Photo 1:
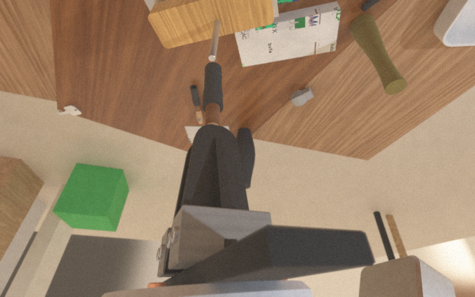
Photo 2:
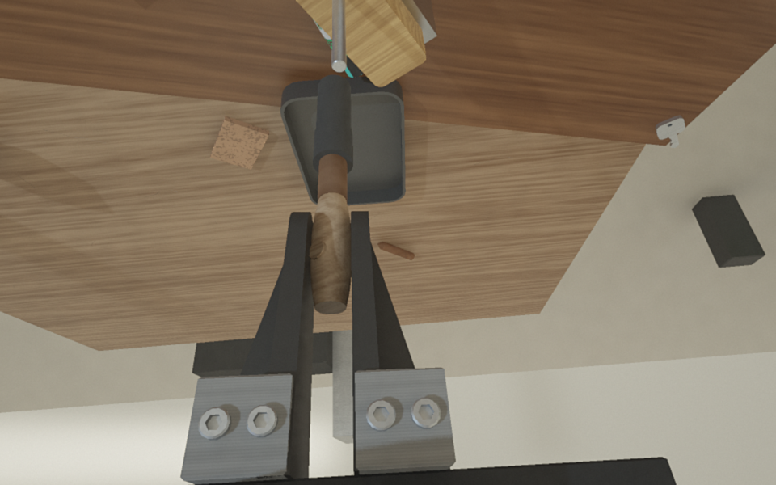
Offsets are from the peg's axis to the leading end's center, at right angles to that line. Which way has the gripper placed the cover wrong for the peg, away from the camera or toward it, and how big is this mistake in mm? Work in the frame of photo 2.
Toward the camera, 2 mm.

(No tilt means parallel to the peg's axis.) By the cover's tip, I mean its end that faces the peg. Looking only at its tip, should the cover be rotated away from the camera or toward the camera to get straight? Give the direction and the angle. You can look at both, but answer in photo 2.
Toward the camera, 4°

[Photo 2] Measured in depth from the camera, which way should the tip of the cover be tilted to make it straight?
Toward the camera

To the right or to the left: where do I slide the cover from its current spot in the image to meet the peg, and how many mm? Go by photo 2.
To the right, 2 mm

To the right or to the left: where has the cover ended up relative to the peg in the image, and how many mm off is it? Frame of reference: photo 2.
To the left, 2 mm
